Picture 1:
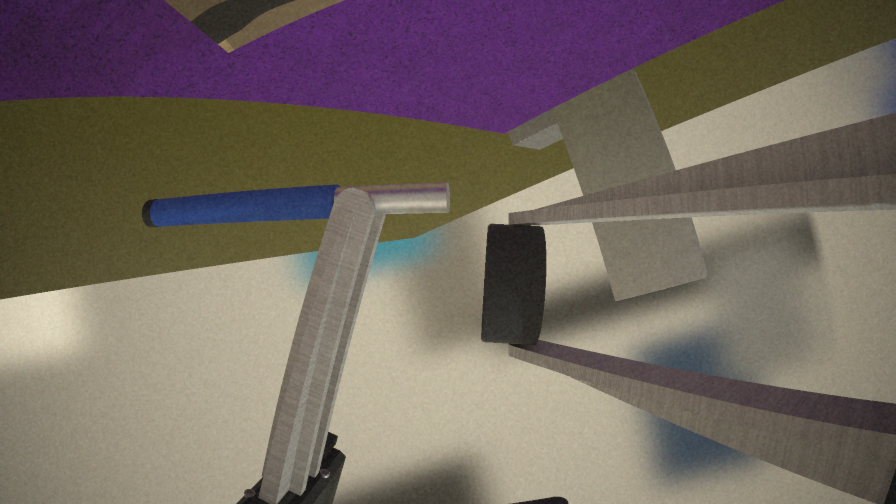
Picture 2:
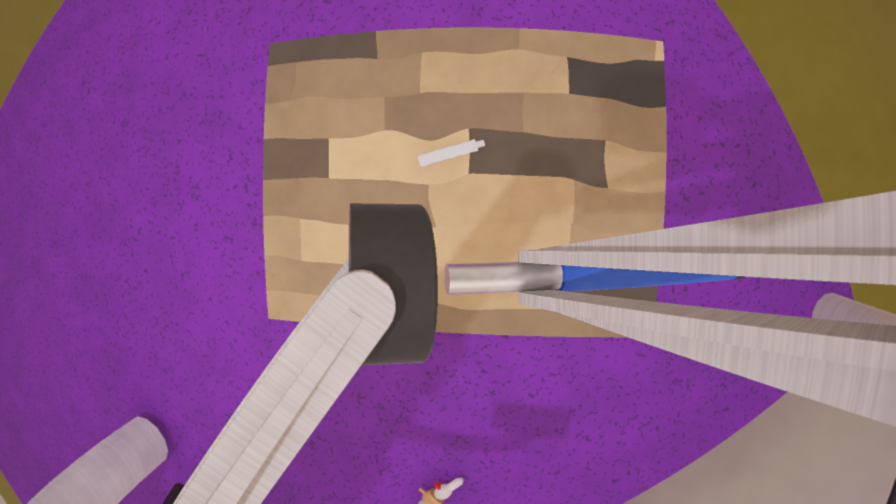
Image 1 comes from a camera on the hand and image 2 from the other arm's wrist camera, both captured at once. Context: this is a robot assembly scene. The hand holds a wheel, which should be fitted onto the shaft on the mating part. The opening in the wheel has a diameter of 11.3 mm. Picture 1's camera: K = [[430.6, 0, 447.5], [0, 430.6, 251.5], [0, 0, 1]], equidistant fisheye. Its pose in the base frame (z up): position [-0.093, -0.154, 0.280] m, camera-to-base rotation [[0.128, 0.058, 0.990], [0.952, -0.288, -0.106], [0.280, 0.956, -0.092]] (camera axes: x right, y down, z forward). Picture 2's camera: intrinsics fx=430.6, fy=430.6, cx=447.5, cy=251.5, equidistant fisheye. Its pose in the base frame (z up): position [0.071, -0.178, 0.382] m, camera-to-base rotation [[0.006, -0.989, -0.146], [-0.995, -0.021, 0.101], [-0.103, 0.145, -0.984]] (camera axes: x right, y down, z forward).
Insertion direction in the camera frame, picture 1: [-0.99, 0.01, 0.13]
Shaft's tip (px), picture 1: [448, 197]

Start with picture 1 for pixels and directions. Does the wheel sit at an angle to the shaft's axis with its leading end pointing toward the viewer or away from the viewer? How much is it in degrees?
Toward, 1 degree

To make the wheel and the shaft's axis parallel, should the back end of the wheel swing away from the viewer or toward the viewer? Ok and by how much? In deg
Toward, 1 degree
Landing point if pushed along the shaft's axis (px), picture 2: [466, 281]
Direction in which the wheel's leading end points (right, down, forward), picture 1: [-0.99, -0.05, 0.10]
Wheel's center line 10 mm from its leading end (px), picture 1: [515, 284]
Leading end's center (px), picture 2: [421, 283]
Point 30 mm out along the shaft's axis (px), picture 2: [350, 281]
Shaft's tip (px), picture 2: [447, 279]

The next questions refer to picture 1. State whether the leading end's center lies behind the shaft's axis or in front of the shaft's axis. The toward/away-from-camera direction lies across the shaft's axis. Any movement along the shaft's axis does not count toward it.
Behind
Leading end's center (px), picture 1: [484, 282]
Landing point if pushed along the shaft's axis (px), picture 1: [450, 282]

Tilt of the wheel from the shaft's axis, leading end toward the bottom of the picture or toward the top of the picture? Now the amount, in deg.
Up, 4 degrees
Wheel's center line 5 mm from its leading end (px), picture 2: [401, 283]
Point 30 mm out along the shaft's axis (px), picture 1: [541, 196]

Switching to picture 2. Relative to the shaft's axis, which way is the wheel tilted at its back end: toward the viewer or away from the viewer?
Toward

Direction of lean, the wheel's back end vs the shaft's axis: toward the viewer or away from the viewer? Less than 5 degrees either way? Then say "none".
none

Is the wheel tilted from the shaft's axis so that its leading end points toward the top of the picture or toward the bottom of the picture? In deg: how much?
Down, 1 degree
